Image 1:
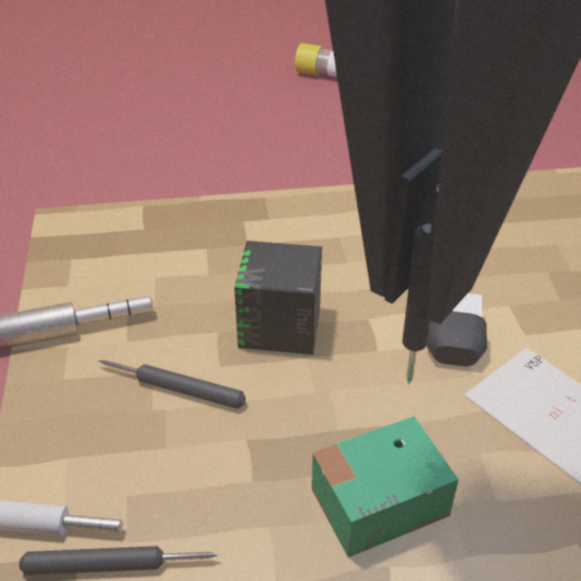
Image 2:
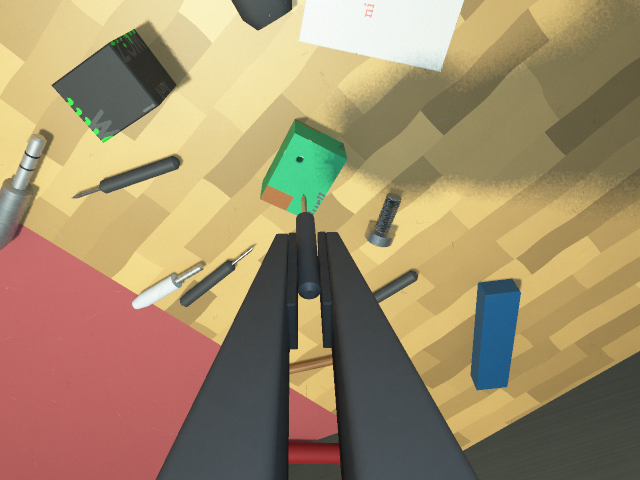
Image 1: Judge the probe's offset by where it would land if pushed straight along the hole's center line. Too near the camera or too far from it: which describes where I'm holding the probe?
Too near the camera.

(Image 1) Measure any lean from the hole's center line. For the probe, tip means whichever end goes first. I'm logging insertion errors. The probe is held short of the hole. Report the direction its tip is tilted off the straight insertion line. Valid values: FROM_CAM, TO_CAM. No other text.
FROM_CAM
